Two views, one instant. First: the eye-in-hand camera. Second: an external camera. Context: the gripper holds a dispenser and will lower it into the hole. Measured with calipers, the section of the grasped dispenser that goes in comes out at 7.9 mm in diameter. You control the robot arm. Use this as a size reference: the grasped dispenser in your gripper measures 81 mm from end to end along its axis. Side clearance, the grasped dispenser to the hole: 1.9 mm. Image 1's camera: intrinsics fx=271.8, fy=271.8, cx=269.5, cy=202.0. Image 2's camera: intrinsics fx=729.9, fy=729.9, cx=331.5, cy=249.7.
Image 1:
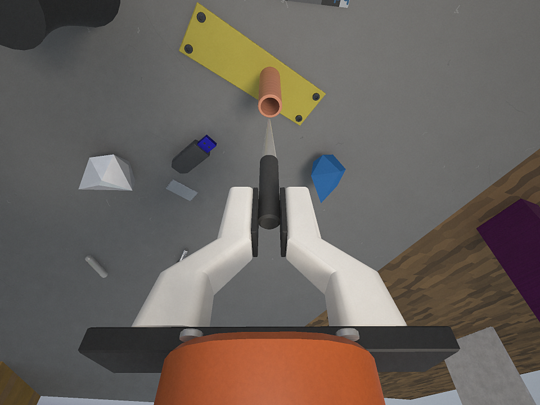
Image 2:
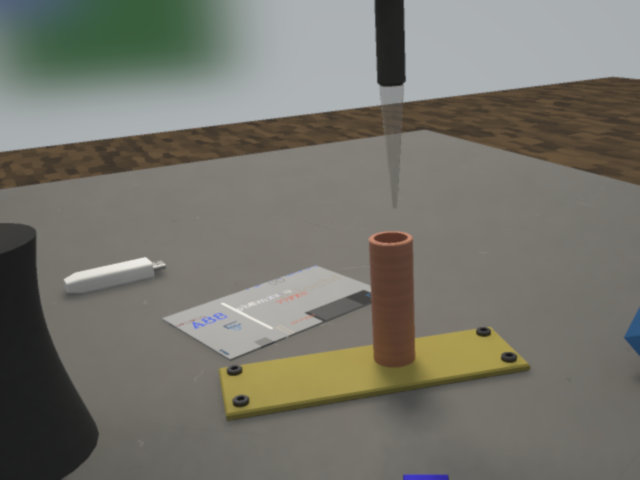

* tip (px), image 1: [268, 120]
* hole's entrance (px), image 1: [270, 106]
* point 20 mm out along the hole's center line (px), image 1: [270, 123]
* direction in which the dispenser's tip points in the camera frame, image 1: [0.00, -0.72, 0.70]
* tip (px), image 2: [395, 207]
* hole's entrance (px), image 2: [390, 237]
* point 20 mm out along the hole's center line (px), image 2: [388, 180]
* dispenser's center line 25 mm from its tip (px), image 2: [392, 133]
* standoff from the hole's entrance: 11 mm
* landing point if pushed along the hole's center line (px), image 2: [395, 239]
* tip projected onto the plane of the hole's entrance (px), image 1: [268, 111]
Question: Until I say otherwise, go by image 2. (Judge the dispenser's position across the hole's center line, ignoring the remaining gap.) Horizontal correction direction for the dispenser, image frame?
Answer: left
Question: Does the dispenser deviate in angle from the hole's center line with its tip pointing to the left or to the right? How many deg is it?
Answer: 0°
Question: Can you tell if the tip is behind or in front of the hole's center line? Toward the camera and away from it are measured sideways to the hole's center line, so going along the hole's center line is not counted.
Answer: in front
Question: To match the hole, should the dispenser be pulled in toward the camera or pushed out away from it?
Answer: Pushed out
